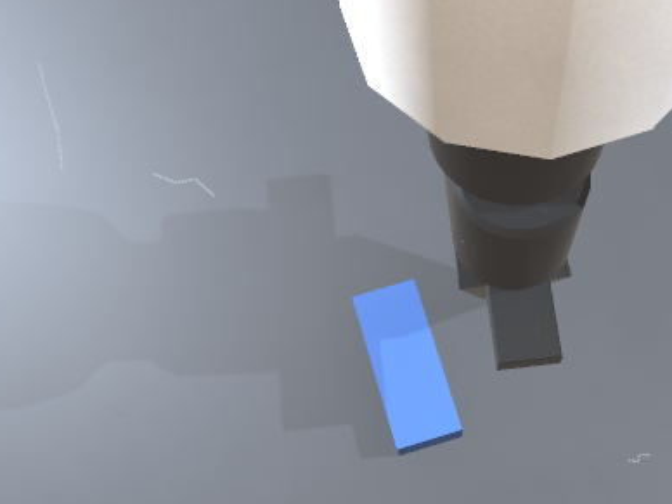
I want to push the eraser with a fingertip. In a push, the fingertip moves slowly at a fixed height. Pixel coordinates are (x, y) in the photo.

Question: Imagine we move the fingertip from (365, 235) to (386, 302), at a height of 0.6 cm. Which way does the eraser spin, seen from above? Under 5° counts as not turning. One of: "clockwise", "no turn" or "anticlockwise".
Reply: no turn
